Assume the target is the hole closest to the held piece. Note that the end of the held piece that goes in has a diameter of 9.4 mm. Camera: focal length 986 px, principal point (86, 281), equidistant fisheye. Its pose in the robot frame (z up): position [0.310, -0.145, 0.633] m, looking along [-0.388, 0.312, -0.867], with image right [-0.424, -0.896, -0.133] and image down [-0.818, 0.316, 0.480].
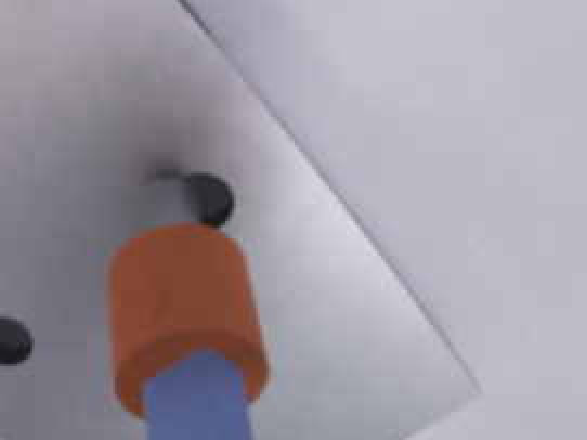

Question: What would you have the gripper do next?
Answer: Tilt the held piece's tail end 10° to the left and 16° toward the viewer, pivoting on its leading end. Shift the held piece 5.5 mm to the right. Then guide it straight in.

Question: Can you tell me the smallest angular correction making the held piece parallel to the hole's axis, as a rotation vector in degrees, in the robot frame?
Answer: [-2, 19, 0]

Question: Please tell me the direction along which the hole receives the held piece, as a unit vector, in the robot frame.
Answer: [0.00, 0.00, -1.00]

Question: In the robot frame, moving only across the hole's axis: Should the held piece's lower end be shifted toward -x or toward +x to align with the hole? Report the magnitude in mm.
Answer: 2.9 mm -x

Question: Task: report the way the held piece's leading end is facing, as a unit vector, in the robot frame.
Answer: [0.33, 0.03, -0.94]

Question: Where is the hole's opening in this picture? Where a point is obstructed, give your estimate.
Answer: (202, 202)

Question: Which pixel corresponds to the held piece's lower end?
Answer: (166, 201)

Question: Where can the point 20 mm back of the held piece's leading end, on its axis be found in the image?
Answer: (180, 297)

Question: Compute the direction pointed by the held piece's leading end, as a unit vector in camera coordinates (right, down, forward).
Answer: [-0.04, -0.71, 0.70]

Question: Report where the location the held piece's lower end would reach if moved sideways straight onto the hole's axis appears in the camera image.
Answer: (201, 207)

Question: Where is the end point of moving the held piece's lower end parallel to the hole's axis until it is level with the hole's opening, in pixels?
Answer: (166, 196)

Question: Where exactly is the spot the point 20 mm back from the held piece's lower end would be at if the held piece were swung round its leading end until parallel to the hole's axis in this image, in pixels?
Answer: (156, 262)
